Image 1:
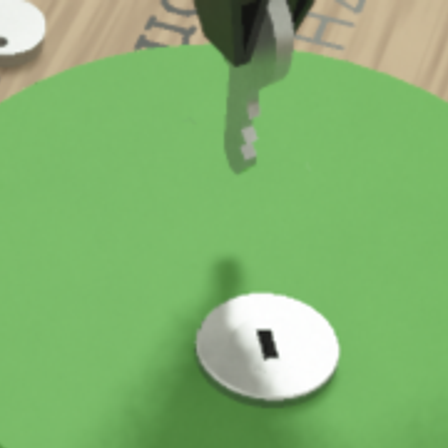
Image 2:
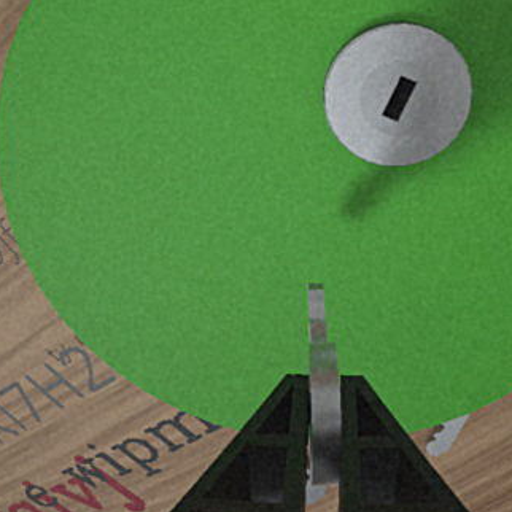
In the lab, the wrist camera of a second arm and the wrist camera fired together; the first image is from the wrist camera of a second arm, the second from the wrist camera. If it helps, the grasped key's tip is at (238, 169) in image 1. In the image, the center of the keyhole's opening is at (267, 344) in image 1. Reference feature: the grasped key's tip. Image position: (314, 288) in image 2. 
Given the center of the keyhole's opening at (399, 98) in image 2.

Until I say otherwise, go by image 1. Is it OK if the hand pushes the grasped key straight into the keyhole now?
Not yet. Swing the grasped key's back end 2 deg to the right, pivoting on its tip. Roll it 23 deg clockwise, as seen from its back end. Shift the grasped key 9.5 mm to the right and 31.2 mm nearer to the camera. Then slide it straight in.
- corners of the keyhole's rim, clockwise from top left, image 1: (255, 329), (272, 327), (280, 359), (263, 360)
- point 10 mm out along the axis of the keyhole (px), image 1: (275, 300)
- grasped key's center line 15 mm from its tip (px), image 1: (244, 97)
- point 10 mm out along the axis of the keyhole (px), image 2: (406, 121)
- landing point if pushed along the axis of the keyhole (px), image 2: (315, 258)
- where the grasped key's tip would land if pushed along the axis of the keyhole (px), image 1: (233, 212)
